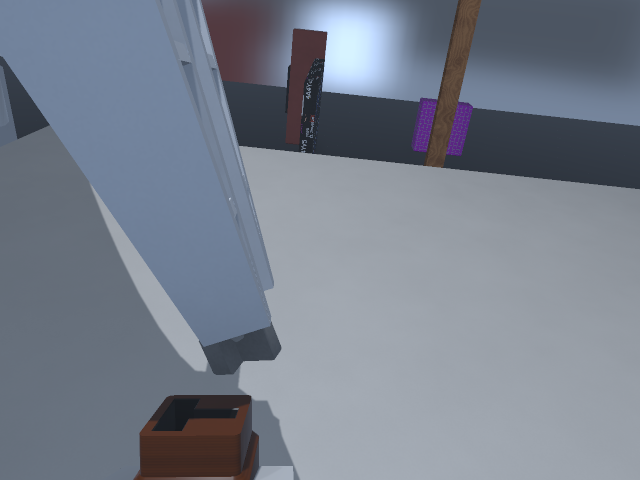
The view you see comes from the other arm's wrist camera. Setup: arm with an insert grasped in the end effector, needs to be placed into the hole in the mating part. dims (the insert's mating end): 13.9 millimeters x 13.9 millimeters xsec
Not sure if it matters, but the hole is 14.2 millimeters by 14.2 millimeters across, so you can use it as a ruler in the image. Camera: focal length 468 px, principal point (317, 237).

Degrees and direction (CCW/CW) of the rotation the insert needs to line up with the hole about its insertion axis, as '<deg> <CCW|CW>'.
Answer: 25 CCW

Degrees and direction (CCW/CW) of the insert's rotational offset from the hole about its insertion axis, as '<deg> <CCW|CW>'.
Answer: 25 CW

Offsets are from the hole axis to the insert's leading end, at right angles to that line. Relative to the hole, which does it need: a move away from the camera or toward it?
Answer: toward

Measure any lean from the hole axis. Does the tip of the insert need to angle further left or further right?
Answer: Further left

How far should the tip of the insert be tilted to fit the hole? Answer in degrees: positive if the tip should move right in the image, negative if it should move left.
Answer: -20°

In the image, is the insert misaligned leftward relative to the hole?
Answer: No

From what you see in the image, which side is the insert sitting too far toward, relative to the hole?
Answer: The right

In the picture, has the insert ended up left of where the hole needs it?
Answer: No

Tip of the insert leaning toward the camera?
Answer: No
